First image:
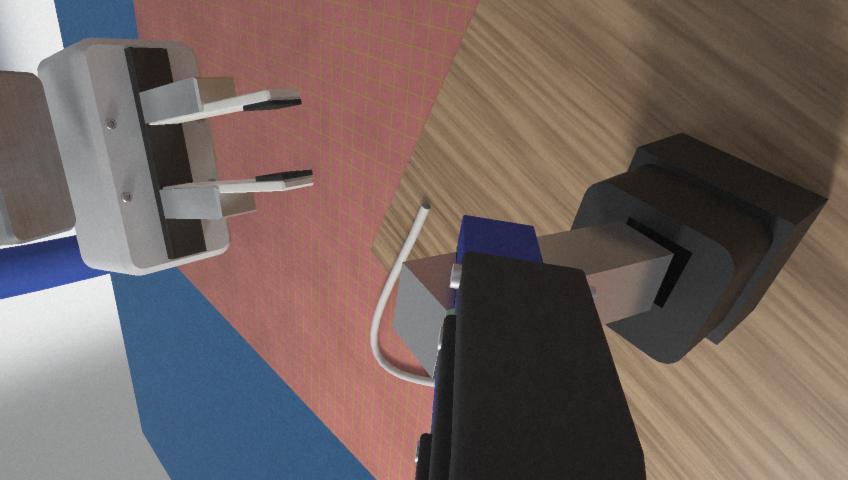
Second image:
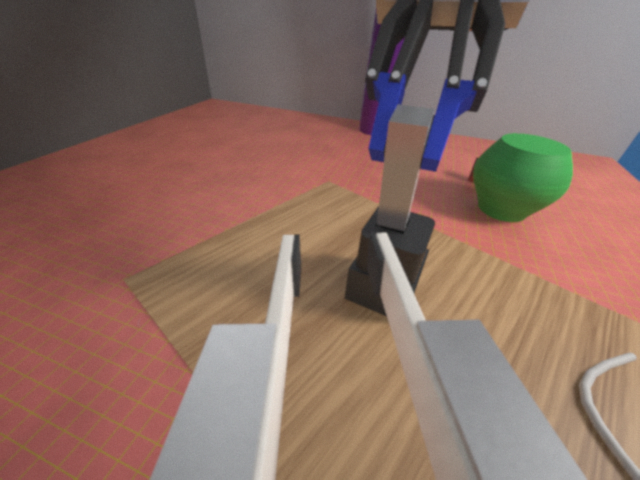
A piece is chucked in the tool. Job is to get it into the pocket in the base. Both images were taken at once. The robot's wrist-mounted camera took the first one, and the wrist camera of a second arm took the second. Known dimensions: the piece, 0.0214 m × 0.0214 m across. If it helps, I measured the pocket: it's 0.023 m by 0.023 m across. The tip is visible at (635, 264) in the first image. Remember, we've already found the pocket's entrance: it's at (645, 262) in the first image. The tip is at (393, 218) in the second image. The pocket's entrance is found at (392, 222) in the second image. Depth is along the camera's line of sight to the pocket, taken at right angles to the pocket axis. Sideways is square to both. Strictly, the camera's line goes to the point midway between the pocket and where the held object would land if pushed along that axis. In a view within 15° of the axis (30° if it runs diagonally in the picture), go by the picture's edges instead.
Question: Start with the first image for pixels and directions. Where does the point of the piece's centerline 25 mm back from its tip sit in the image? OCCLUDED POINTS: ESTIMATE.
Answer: (580, 278)
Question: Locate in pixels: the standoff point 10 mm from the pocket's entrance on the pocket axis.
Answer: (630, 271)
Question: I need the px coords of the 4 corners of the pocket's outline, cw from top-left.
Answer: (629, 216), (692, 253), (662, 308), (604, 270)
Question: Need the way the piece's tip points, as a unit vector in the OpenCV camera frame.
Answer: [0.85, -0.14, 0.50]
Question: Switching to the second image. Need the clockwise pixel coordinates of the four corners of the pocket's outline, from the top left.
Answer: (383, 211), (410, 219), (403, 234), (374, 225)
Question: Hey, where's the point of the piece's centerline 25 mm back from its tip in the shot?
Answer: (397, 193)
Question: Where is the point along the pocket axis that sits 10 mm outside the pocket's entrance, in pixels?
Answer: (395, 212)
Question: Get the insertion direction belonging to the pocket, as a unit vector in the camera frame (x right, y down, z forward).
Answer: [-0.04, 0.78, 0.62]
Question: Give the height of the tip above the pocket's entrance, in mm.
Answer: 5
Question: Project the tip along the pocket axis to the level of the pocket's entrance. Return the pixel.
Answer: (392, 223)
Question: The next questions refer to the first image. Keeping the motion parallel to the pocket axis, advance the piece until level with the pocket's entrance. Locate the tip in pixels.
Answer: (642, 260)
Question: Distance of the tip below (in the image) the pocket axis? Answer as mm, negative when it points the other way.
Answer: -1
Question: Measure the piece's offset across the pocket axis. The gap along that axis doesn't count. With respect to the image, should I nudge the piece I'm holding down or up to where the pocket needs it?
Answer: down
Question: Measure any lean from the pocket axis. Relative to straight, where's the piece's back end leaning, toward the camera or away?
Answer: It's leaning away from the camera.
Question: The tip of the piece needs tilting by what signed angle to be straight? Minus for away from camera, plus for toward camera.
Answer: -5°
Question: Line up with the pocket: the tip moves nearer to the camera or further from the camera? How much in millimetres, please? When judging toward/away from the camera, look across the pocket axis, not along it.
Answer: 0 mm
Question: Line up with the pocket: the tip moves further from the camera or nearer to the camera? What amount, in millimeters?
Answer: 0 mm
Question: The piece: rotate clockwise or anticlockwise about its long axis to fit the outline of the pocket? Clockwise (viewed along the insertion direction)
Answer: clockwise
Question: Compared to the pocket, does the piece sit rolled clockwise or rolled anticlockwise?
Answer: anticlockwise
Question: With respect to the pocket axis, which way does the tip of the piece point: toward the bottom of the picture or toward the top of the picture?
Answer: down
